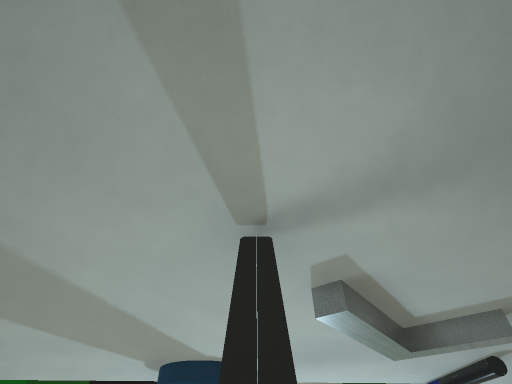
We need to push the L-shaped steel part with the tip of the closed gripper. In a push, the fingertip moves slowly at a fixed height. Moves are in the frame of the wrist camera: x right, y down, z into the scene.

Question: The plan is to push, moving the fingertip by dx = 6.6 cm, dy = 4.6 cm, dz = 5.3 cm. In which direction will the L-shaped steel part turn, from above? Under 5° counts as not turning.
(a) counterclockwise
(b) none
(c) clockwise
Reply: b

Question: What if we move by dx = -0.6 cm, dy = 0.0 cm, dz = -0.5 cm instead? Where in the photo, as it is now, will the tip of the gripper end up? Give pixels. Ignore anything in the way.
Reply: (240, 243)
